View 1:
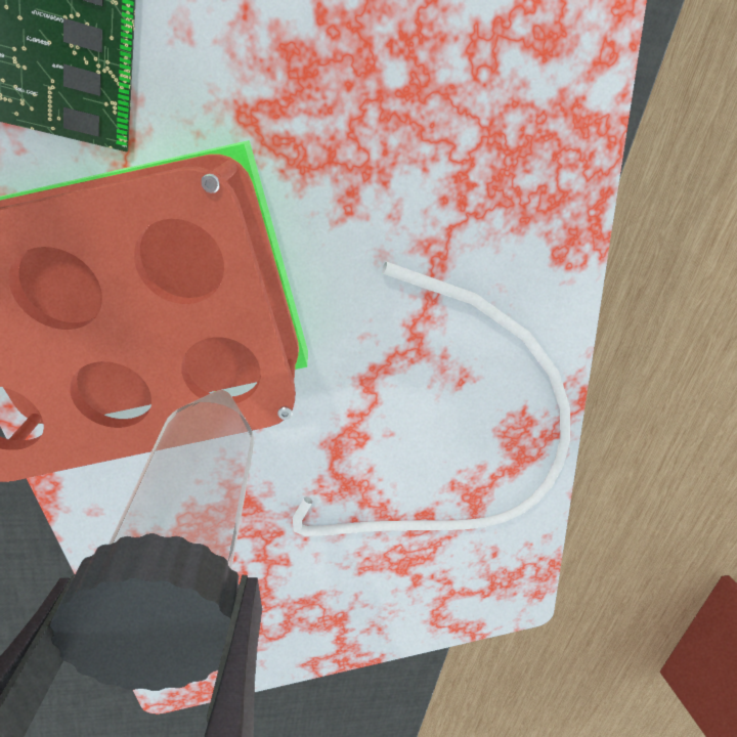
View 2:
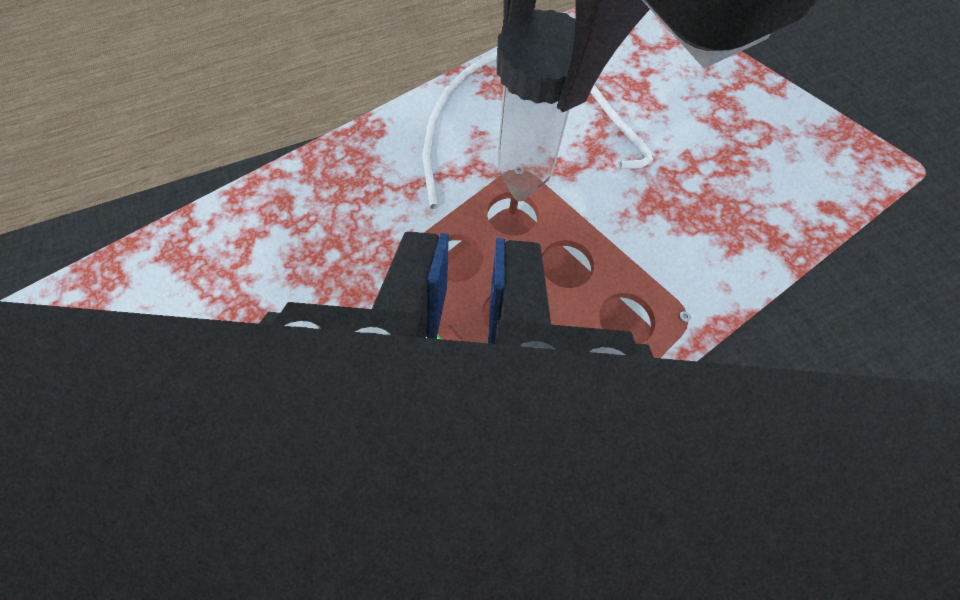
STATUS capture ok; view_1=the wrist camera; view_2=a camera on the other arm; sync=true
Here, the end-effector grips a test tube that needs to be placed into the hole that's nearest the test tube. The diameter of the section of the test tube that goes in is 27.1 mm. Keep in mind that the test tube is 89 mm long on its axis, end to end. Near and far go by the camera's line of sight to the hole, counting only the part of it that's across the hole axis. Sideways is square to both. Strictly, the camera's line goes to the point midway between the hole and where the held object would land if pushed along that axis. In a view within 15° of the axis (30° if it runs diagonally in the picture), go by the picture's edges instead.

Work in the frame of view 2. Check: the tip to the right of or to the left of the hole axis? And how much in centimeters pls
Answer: 0.22 cm right
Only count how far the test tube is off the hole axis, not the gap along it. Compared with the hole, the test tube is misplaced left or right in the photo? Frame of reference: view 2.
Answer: Right
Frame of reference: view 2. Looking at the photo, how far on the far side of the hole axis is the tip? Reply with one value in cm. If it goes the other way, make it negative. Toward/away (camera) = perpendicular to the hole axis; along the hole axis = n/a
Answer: 0.38
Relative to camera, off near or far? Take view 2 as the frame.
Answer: Far
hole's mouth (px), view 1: [221, 372]
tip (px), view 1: [221, 398]
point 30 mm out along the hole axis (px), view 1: [205, 418]
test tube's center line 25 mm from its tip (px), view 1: [208, 441]
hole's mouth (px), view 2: [512, 213]
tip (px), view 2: [520, 195]
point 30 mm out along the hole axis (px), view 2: [518, 178]
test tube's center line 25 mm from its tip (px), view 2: [525, 164]
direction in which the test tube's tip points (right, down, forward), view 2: [-0.02, 0.38, 0.92]
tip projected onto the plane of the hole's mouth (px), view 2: [517, 208]
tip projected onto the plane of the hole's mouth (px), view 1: [226, 382]
